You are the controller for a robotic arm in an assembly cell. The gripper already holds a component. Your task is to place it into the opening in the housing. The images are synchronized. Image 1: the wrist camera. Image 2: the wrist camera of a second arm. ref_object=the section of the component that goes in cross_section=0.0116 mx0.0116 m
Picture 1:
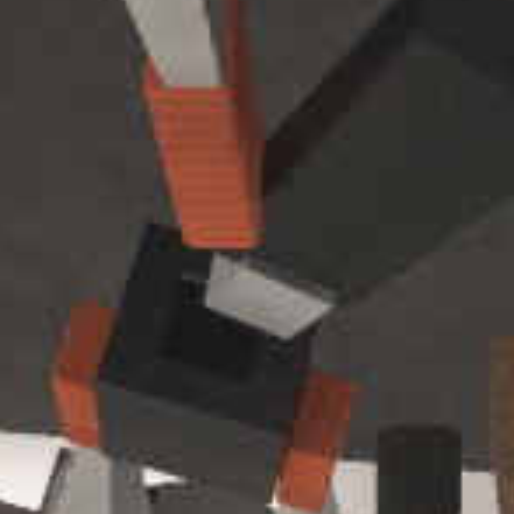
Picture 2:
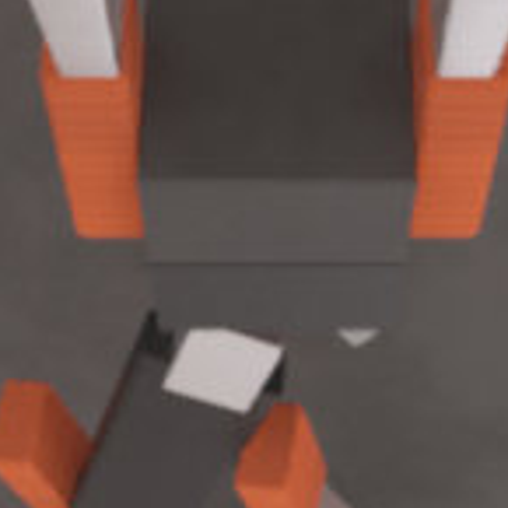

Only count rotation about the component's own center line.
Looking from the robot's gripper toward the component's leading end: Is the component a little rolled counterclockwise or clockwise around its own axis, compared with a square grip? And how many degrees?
11° clockwise
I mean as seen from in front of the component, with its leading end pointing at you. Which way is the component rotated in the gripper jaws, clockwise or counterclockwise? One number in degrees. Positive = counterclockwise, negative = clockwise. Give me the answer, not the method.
11
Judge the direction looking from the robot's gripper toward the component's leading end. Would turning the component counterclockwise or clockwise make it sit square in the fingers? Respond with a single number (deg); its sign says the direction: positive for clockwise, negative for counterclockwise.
-11
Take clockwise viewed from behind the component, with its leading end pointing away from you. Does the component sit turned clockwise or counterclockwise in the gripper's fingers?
Clockwise
